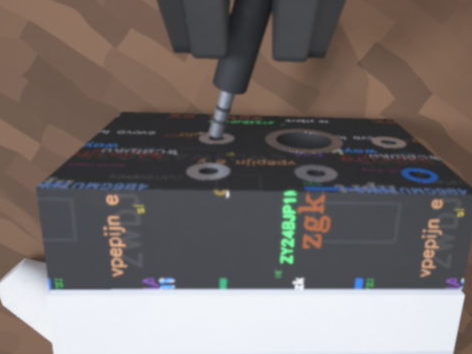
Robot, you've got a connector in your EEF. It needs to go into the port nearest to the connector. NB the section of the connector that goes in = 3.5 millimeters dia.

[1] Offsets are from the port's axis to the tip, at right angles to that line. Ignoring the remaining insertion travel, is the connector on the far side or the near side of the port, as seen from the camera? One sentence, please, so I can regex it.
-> It is on the near side.
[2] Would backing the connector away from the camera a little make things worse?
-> No
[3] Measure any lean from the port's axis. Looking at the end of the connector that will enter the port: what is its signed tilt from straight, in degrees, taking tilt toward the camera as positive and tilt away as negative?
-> -16°
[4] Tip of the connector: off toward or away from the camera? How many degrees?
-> Away, 16°
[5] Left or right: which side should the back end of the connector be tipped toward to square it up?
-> Left
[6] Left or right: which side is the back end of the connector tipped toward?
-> Right
